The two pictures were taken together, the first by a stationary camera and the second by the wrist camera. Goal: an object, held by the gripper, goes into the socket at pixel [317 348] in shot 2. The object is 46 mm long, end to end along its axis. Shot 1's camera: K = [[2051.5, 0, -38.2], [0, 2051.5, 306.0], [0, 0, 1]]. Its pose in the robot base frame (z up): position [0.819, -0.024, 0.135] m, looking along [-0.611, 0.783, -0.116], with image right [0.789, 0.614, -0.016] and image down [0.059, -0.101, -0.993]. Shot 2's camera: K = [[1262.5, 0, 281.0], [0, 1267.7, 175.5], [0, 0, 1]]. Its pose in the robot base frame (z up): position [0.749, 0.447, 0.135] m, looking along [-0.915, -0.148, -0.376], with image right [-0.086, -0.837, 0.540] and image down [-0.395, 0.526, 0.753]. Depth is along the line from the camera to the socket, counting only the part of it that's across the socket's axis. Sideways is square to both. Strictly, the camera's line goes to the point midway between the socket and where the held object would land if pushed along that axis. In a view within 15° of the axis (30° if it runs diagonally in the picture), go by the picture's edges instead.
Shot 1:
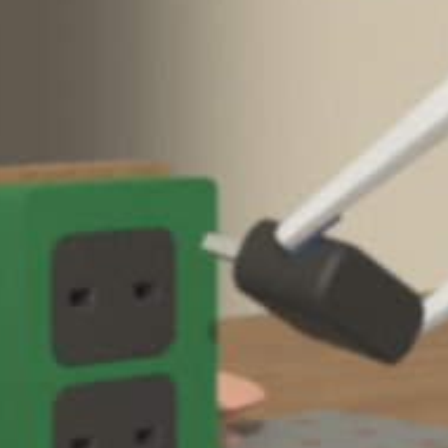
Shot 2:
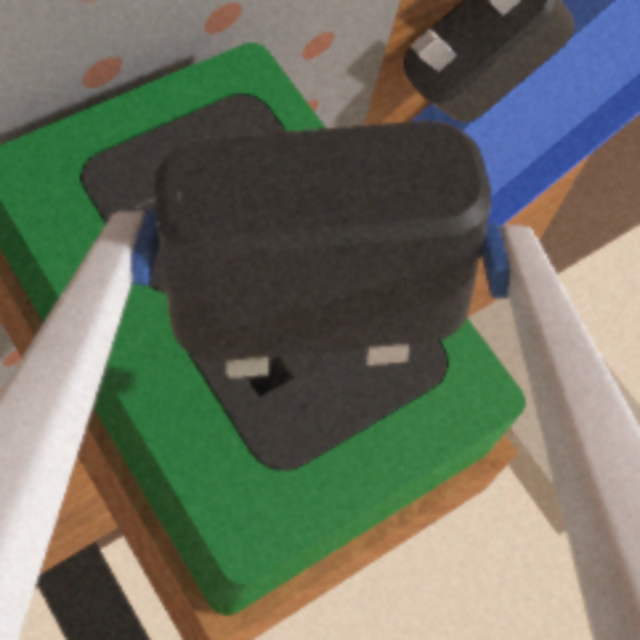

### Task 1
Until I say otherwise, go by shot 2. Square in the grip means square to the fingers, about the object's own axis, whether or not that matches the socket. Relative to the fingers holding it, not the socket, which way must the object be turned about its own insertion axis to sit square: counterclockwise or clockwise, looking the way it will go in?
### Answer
Clockwise

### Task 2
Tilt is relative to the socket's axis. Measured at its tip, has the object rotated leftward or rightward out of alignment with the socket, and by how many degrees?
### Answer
Rightward, 10.9°

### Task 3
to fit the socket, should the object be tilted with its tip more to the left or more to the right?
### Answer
left

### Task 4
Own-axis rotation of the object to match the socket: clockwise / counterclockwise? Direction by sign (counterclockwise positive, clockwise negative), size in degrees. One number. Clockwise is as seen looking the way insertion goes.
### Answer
27.8

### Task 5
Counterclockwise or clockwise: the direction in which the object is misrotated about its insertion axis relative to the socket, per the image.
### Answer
clockwise

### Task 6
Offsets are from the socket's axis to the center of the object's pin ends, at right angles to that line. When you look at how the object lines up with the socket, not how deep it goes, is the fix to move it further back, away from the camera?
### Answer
Yes

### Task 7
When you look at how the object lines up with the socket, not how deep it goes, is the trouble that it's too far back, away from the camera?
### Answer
No
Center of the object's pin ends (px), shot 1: (234, 261)
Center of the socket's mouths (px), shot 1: (114, 296)
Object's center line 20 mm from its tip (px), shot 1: (293, 280)
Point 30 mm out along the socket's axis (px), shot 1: (191, 306)
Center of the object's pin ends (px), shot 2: (316, 360)
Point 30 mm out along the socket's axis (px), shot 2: (349, 272)
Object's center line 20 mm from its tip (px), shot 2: (318, 289)
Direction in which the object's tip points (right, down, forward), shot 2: [0.00, 0.63, 0.78]
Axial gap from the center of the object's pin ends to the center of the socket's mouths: 30.6 mm
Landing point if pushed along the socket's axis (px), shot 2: (285, 430)
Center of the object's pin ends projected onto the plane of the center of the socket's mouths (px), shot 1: (155, 253)
